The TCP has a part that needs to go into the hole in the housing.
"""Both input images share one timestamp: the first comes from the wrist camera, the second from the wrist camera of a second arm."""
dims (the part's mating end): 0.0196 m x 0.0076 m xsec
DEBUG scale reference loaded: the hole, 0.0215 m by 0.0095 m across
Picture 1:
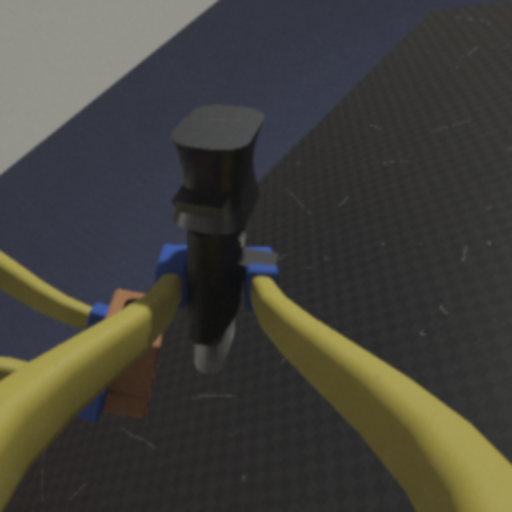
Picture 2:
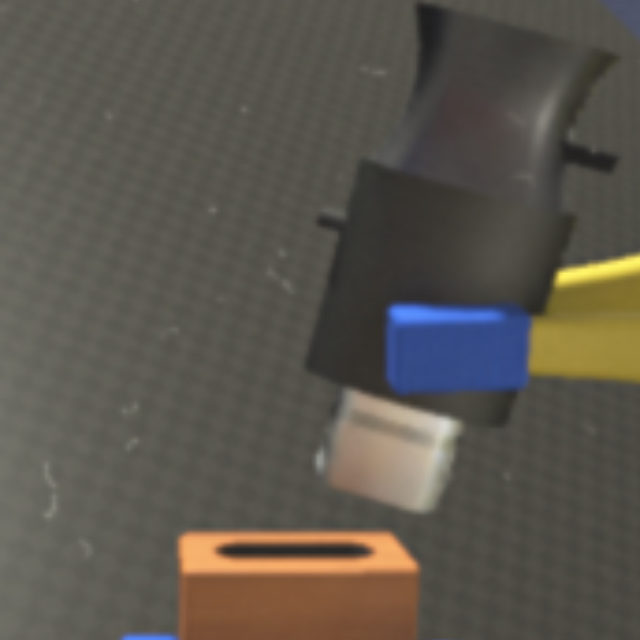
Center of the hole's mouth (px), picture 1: [136, 315]
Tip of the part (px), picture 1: [215, 350]
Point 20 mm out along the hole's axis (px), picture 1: [146, 255]
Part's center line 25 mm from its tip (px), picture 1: [216, 277]
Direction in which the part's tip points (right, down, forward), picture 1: [0.00, 0.91, 0.41]
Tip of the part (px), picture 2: [374, 491]
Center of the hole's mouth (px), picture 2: [294, 550]
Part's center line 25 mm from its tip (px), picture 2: [422, 337]
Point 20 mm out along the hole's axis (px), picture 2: [298, 399]
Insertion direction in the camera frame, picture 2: [-0.02, 0.98, 0.21]
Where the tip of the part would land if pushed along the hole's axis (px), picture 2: [374, 507]
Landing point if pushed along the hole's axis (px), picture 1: [213, 357]
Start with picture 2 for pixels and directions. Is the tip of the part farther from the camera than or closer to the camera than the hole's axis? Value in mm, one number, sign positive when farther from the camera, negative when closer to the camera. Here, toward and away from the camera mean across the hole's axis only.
26.7
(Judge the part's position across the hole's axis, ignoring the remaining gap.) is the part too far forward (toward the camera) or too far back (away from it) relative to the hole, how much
too far back, 26.7 mm
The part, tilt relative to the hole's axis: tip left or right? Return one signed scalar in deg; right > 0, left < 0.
-14
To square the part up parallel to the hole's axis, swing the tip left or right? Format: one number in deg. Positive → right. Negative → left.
14
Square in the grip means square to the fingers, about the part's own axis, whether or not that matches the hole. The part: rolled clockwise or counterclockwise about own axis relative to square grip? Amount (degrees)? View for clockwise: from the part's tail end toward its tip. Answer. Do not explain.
15° clockwise
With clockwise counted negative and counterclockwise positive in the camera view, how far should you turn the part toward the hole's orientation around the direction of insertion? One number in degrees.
+15°
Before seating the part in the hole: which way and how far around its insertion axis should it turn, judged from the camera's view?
counterclockwise 15°
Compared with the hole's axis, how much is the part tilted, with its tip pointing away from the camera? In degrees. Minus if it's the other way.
8
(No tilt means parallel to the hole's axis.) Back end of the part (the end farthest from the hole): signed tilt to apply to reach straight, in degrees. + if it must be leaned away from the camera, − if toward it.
8°
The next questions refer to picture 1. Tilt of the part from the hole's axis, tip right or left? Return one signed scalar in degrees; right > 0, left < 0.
10
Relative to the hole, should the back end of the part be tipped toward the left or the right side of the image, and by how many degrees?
Toward the right side, 10 degrees
